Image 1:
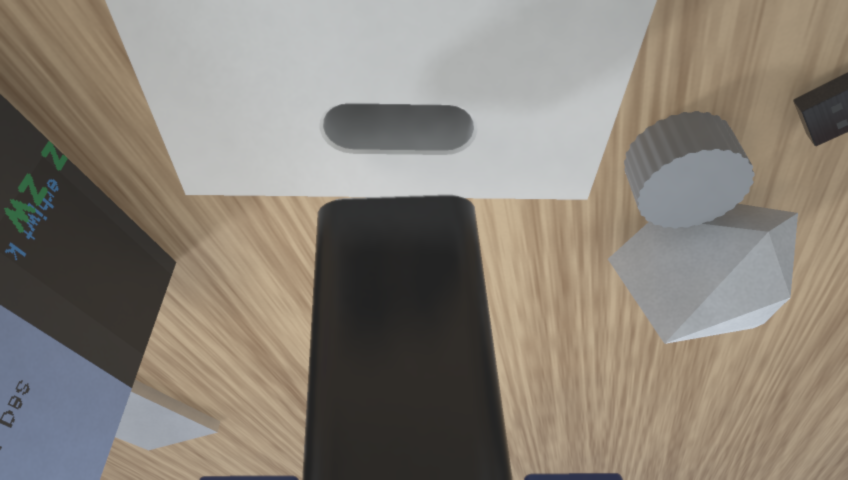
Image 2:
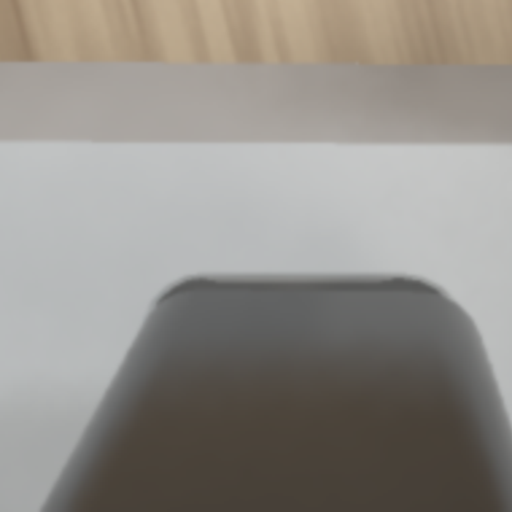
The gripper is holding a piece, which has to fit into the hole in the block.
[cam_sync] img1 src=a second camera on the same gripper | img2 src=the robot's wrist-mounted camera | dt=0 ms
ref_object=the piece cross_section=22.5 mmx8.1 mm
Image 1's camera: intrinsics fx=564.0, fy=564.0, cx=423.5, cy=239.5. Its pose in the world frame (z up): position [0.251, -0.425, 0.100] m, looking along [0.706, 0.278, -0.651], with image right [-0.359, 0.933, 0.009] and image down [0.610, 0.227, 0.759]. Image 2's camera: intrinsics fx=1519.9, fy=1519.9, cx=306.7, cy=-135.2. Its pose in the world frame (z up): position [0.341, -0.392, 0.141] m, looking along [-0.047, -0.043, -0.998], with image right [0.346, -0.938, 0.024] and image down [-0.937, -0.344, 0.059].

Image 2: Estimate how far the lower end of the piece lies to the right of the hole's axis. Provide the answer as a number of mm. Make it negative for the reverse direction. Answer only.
0.4
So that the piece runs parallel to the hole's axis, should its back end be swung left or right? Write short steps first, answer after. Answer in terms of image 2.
Leading end at (309, 351)
20 mm back along its center line: (299, 453)
If it were straight, that would be at (320, 496)
The difference has a component of 17.7 px left
At about 19.3 px/mm, that's 17.7 / 19.3 = 0.9 mm
Its back end leans asin(0.9 / 20) = 3° that way, so its leading end points right
=> right
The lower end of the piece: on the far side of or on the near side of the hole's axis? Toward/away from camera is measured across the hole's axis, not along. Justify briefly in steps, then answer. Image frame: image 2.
Image 2: leading end at (309, 351), hole at (303, 338)
Image 1: leading end at (396, 209), hole at (398, 129)
Let g be the gap along the axis, d the offset away from image 2's camera, and s the offset to the right in image 2
s ≈ 0.4 mm
In image 2 it looks 0.8 mm out along the axis: 0.35 g + 0.94 d = 0.8
In image 1 it looks 11.3 mm out along the axis: 0.62 g - 0.78 d + 0.09 s = 11.3
Solving: g = 13.1 mm, d = -4.0 mm
=> near side
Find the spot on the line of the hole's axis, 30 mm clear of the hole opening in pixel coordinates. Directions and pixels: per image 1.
(393, 290)
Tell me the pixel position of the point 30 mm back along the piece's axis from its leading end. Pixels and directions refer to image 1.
(405, 420)
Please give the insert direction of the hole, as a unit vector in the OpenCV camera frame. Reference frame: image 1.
[-0.01, -0.76, 0.65]
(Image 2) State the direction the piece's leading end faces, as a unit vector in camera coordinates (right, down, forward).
[0.03, 0.05, 1.00]
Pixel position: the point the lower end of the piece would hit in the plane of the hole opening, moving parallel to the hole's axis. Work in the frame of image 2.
(305, 284)
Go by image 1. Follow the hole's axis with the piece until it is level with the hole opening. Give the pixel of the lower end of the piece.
(398, 150)
